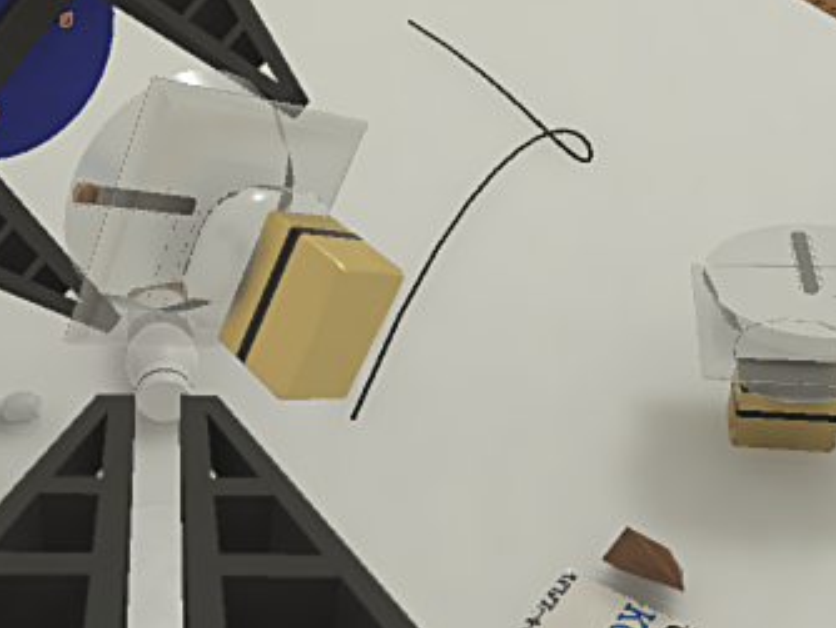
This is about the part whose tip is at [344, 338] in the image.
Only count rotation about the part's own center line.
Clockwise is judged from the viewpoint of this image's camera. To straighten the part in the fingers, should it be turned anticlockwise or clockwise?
clockwise

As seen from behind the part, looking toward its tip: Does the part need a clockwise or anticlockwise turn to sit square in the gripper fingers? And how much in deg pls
27° anticlockwise

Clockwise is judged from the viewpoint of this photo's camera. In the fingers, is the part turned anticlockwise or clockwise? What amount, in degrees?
27° anticlockwise
